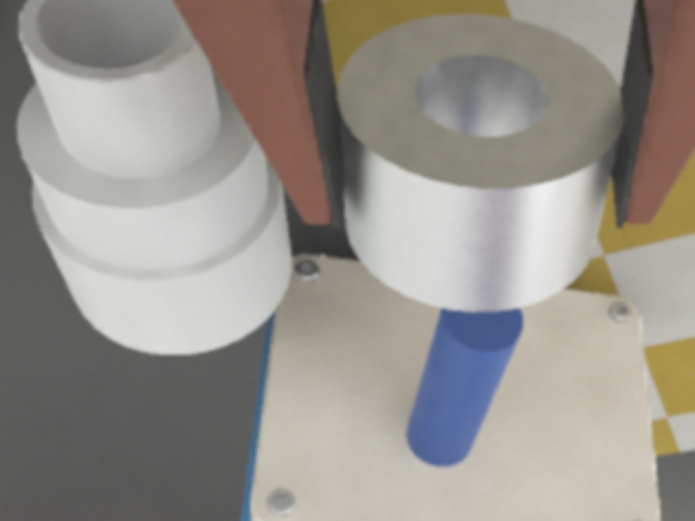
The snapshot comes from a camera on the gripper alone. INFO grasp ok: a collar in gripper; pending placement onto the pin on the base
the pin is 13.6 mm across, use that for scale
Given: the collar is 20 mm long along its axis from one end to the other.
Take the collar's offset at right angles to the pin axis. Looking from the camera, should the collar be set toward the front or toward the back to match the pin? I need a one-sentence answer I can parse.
It should be set toward the front.
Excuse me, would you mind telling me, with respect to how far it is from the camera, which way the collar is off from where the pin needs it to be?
Too far from the camera
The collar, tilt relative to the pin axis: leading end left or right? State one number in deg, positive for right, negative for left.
9.2
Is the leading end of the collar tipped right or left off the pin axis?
right
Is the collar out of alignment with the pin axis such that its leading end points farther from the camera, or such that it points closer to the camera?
closer
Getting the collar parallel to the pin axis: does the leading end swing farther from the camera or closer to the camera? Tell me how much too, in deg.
4.9° farther
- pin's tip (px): (482, 316)
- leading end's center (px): (472, 221)
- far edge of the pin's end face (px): (492, 284)
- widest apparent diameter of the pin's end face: 85 px
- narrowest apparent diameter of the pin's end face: 67 px
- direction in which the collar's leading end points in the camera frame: [-0.07, 0.56, 0.83]
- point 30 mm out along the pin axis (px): (530, 182)
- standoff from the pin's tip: 18 mm
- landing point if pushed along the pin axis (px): (450, 295)
